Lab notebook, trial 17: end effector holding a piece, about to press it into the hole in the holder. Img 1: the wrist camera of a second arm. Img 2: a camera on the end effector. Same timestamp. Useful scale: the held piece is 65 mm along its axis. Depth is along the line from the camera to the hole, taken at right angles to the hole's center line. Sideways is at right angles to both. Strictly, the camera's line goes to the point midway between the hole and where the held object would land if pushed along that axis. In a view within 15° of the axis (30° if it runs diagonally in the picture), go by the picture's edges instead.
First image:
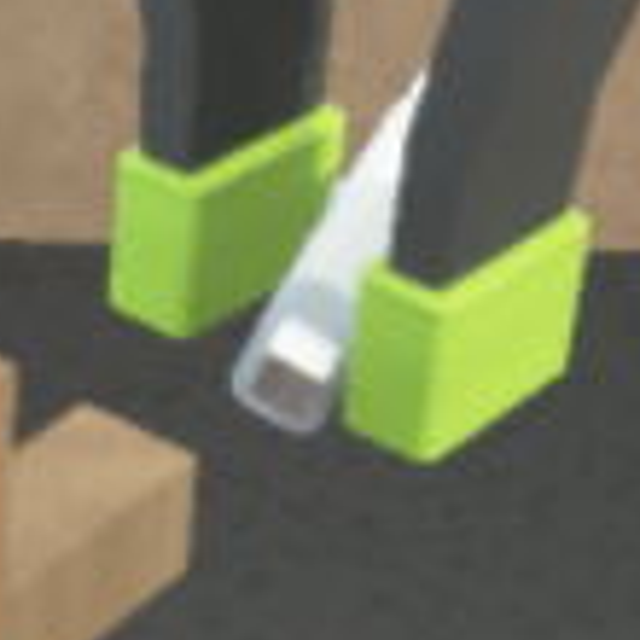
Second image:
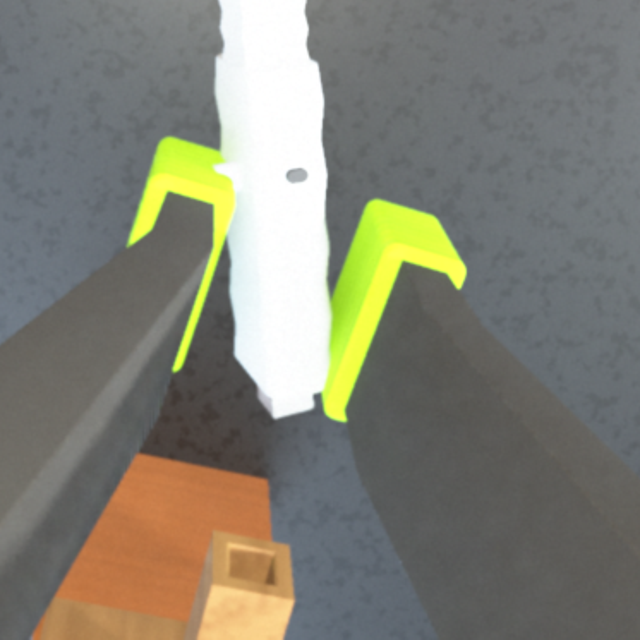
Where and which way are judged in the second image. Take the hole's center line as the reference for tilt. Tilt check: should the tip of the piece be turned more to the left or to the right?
left

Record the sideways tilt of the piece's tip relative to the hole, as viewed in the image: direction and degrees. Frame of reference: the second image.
Right, 17°

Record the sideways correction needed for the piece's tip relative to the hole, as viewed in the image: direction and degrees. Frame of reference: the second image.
Left, 17°

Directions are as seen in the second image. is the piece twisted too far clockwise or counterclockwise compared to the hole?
counterclockwise

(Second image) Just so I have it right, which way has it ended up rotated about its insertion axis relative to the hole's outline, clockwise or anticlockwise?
Anticlockwise

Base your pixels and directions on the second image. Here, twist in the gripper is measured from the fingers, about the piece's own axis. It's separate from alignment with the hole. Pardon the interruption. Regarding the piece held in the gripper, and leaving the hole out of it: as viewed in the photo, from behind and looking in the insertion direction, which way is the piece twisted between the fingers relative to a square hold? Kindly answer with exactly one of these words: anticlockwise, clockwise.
anticlockwise

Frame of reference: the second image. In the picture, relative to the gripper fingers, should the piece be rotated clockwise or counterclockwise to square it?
It should be rotated clockwise.

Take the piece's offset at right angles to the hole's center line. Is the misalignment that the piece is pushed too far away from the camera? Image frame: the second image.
Yes

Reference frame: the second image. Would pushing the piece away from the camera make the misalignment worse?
Yes

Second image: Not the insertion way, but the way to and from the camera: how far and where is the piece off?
2.0 mm too far from the camera

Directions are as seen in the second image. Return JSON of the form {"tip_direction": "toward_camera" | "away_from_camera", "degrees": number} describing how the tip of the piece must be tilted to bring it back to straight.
{"tip_direction": "toward_camera", "degrees": 4}

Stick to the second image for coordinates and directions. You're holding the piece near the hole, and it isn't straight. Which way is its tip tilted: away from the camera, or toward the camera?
away

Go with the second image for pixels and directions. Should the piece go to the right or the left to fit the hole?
It should go to the right.

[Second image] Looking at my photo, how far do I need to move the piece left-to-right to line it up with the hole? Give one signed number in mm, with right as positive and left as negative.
+1.7 mm

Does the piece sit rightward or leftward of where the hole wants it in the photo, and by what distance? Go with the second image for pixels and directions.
Leftward, 1.7 mm
